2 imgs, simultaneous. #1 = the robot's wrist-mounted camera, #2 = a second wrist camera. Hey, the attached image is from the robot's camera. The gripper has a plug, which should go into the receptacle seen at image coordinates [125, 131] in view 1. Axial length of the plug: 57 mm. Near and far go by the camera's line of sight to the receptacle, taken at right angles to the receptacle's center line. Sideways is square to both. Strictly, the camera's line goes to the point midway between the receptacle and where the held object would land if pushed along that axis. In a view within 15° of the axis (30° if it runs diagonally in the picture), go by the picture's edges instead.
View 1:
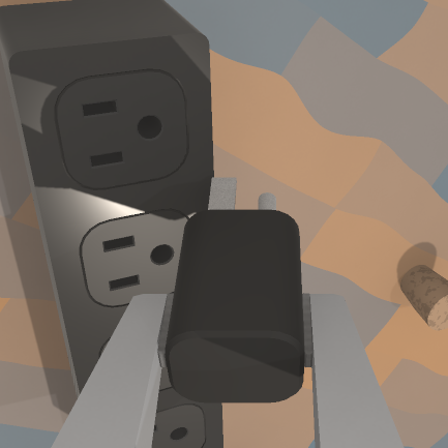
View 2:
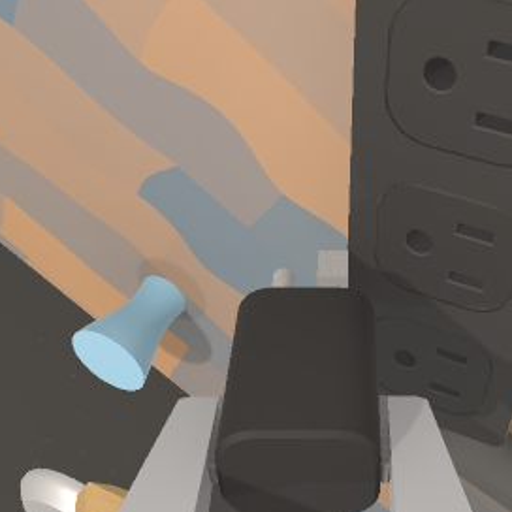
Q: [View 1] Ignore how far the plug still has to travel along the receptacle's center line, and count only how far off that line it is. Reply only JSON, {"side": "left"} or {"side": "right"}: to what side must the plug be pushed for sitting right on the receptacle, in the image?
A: {"side": "left"}
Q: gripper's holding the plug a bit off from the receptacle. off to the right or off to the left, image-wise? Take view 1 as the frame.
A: to the right
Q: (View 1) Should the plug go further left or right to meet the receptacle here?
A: left
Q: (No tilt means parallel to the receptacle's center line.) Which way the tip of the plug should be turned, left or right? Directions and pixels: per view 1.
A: It should be turned to the left.
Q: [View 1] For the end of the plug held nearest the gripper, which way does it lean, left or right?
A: left
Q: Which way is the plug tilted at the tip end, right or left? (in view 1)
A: Right
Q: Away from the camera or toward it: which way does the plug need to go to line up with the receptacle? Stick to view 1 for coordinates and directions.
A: toward
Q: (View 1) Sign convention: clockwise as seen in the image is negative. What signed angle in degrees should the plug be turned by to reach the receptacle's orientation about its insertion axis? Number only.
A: -3
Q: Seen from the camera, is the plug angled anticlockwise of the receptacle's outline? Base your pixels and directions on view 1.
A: Yes
